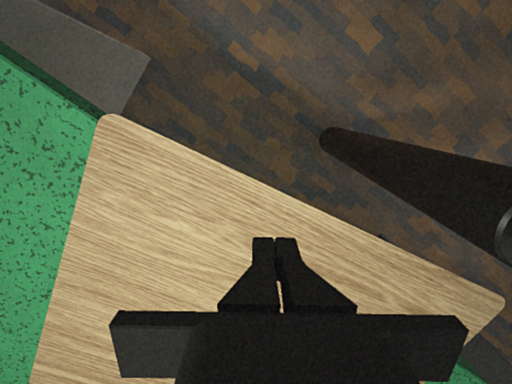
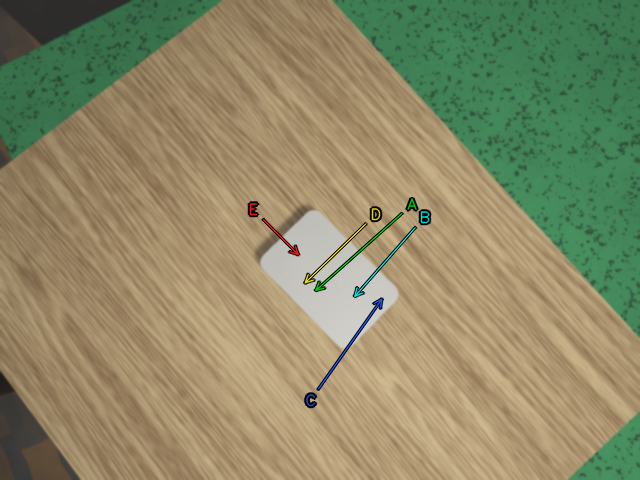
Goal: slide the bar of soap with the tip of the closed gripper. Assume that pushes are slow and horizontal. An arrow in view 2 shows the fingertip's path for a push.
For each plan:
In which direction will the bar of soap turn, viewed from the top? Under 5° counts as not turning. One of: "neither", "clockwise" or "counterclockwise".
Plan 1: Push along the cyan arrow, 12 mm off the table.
clockwise
